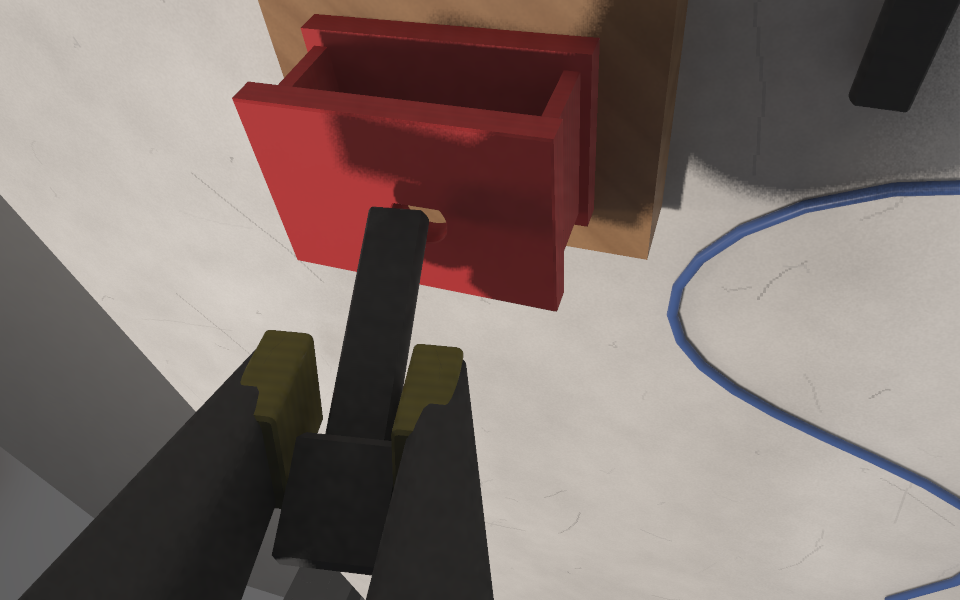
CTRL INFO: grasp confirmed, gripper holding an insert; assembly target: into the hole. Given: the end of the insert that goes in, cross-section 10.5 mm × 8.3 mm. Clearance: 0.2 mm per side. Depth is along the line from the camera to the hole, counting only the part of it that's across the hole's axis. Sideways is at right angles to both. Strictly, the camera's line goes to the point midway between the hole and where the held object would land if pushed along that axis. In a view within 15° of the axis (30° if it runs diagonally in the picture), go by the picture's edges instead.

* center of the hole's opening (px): [418, 220]
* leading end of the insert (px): [399, 216]
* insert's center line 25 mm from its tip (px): [374, 354]
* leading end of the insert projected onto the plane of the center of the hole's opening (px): [411, 195]
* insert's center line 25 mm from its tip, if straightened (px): [332, 324]
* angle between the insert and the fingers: 32°
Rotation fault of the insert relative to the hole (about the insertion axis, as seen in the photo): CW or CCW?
CW
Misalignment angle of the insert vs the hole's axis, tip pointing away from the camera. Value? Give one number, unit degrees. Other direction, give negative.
-11
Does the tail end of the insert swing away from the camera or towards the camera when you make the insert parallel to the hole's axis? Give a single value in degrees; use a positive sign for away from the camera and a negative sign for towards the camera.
-11
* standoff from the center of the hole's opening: 5.6 mm
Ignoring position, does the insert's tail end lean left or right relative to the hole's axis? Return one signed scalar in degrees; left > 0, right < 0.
-19
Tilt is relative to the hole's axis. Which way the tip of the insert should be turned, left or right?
It should be turned to the right.
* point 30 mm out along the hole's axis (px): [345, 346]
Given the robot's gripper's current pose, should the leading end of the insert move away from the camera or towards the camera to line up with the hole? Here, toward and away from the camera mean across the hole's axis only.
away
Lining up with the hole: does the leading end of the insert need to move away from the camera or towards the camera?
away
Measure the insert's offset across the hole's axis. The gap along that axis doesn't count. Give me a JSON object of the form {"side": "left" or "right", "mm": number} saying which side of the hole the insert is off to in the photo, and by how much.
{"side": "left", "mm": 3.3}
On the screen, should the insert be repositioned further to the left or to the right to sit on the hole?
It should be repositioned further to the right.
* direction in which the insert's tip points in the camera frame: [0.11, -0.92, 0.37]
